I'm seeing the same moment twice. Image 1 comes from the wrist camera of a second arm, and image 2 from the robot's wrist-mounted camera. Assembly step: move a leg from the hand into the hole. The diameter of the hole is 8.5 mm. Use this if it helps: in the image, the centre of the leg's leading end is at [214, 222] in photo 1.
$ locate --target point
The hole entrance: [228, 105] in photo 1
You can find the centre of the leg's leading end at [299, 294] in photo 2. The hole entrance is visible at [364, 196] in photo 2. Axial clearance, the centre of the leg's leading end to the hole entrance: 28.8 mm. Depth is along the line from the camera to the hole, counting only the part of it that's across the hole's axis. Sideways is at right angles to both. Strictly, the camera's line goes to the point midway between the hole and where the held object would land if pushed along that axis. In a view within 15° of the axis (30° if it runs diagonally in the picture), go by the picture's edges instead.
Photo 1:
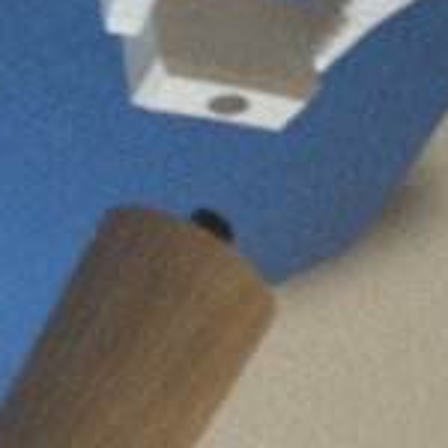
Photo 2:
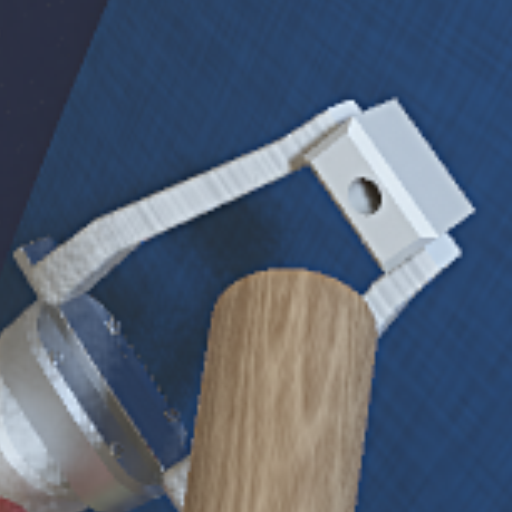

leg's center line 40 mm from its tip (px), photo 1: [96, 424]
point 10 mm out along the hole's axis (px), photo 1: [235, 151]
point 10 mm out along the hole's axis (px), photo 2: [343, 208]
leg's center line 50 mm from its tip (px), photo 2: [270, 497]
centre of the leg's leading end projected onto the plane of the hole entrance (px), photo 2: [365, 252]
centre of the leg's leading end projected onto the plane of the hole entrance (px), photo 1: [194, 74]
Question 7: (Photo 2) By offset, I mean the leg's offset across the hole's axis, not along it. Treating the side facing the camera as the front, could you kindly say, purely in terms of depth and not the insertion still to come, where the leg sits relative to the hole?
Behind it
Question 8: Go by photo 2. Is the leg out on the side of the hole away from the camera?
Yes
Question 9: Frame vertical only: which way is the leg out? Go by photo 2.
Toward the bottom
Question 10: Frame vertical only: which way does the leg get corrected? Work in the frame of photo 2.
Toward the top
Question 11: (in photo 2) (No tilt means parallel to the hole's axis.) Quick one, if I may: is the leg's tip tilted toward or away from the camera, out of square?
Away
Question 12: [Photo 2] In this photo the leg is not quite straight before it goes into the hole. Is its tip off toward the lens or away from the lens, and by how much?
Away from the lens, 7.2°
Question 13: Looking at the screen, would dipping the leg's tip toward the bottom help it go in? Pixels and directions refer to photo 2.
Yes
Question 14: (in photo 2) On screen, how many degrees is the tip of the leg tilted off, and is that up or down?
31.1°, up
